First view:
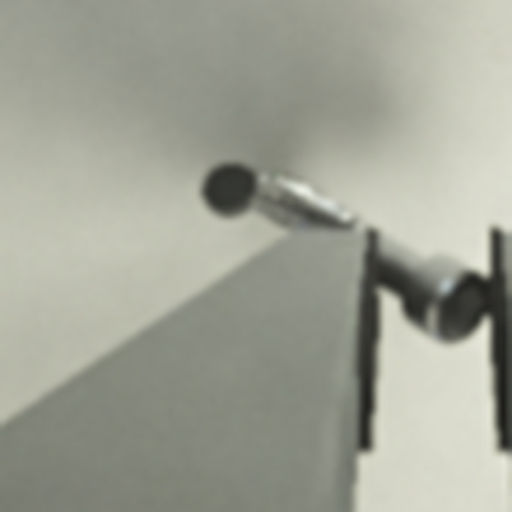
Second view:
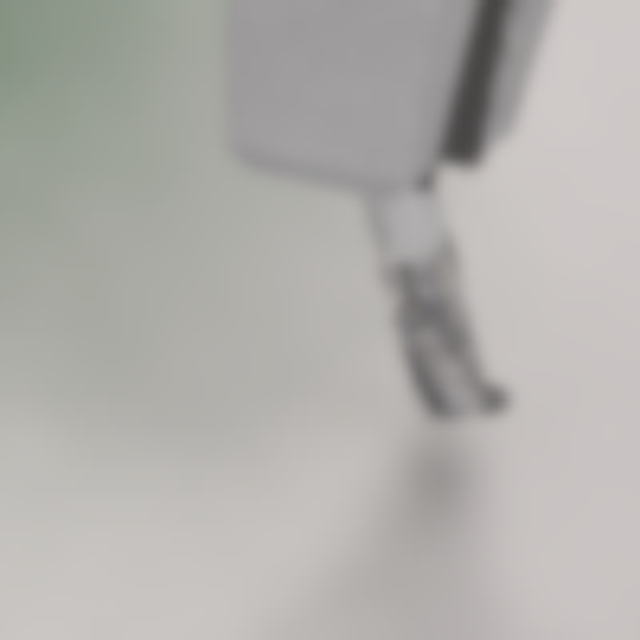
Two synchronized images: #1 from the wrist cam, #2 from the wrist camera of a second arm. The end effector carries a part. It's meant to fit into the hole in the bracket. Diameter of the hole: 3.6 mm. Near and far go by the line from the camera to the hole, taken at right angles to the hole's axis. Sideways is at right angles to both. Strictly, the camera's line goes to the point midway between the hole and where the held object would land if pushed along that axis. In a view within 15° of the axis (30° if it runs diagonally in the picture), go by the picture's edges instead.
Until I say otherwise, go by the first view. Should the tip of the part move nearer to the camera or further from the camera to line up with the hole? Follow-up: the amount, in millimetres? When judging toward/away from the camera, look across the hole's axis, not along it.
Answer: Nearer, 1 mm

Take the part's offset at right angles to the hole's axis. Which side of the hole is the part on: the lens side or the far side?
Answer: the far side

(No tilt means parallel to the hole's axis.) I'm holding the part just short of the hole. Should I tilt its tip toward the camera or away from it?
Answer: Away from the camera.

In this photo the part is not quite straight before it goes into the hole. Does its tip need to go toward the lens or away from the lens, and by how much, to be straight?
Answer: Away from the lens, 17°

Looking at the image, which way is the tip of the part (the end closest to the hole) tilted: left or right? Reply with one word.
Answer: left
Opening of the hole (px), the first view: x=230, y=190
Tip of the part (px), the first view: x=272, y=193
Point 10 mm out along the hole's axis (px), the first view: x=257, y=246
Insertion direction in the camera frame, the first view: [-0.23, -0.24, 0.94]
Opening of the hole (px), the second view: x=467, y=397
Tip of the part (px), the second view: x=451, y=396
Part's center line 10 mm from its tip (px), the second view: x=406, y=218
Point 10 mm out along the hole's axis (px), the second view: x=482, y=162
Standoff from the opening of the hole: 1 mm
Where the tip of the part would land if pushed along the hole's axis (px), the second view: x=449, y=421
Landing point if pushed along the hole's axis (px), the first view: x=269, y=187

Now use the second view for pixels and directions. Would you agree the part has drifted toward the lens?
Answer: Yes

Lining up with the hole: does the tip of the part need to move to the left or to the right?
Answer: Right
